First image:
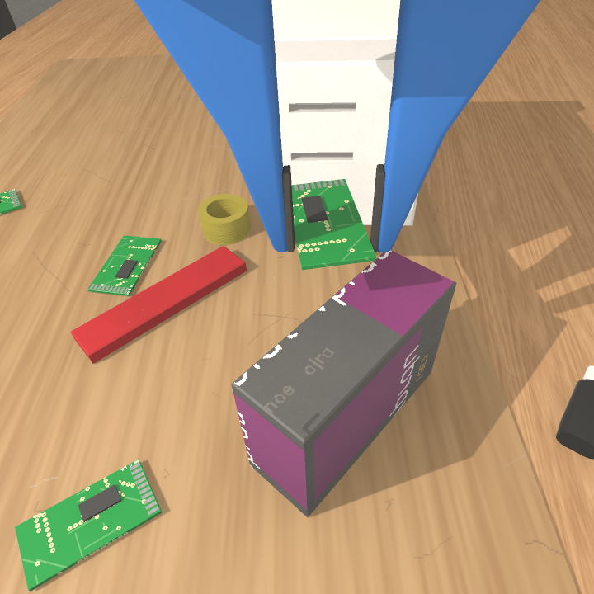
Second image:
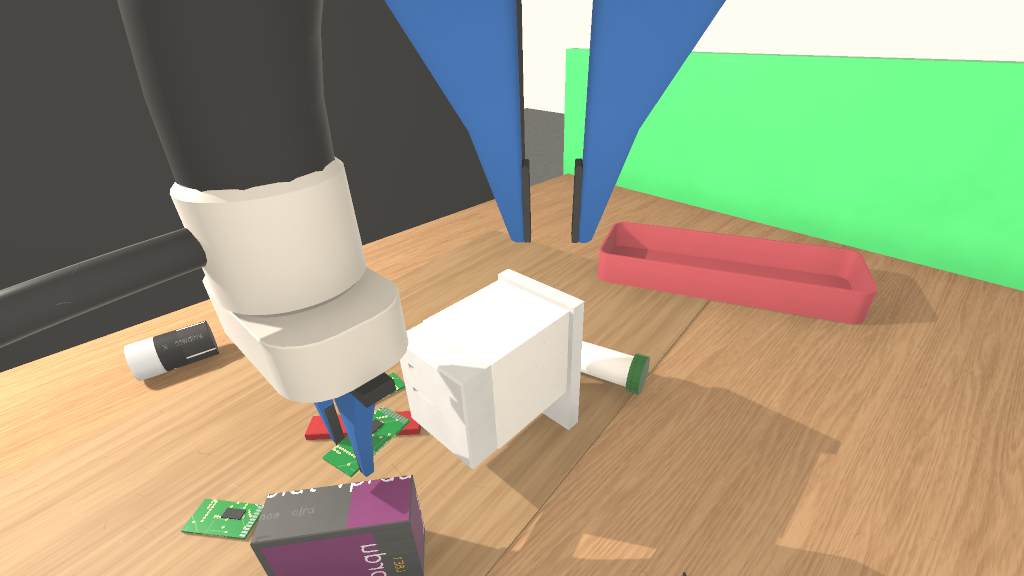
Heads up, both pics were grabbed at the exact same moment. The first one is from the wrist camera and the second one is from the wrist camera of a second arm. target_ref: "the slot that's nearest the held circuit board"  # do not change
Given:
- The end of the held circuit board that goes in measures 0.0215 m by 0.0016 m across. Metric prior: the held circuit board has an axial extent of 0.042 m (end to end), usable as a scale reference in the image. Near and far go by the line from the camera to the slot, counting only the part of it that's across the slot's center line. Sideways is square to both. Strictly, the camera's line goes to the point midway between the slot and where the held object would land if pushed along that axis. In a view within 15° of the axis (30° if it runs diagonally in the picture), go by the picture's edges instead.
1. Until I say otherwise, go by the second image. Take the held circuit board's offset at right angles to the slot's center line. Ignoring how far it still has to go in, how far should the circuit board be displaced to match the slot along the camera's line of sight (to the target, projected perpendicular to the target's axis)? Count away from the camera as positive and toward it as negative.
-1.6 mm
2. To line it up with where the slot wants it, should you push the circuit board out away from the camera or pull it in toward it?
Pull in
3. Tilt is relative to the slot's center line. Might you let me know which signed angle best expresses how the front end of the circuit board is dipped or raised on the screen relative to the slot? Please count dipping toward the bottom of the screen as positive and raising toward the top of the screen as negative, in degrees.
-8.0°
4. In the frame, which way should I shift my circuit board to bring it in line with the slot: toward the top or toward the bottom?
bottom
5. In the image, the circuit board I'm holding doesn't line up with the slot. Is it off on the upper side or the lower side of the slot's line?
upper
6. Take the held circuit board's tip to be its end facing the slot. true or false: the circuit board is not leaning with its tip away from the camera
false
